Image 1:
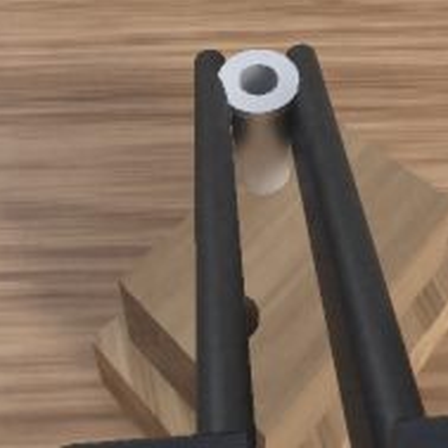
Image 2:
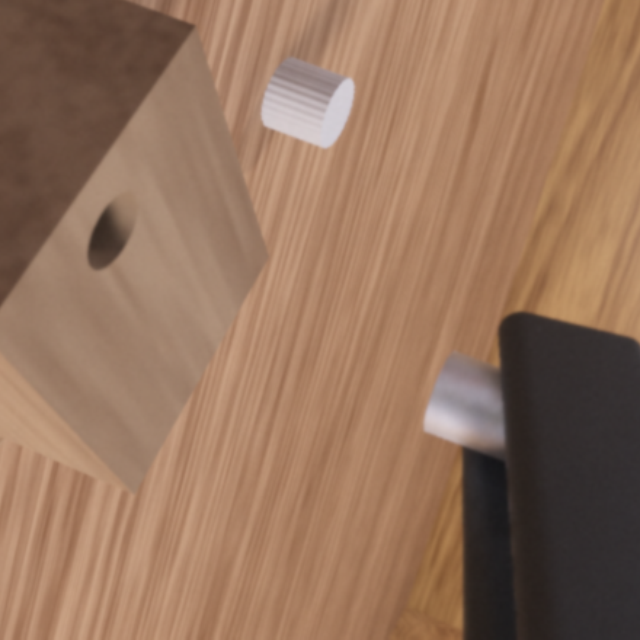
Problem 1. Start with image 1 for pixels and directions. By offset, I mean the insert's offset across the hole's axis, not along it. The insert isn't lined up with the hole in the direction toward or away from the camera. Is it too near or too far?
Too far

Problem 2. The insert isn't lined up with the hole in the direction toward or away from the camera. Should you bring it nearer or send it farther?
Nearer

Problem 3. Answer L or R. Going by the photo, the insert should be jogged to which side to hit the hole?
L

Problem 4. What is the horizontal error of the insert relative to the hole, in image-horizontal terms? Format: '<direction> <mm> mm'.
right 5.6 mm

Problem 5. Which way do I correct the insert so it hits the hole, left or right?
left

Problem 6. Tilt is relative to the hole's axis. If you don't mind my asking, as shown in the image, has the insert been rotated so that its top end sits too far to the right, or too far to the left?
Its top end sits 2° too far to the left.

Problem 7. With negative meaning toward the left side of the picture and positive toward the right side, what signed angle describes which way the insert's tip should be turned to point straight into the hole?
-2°
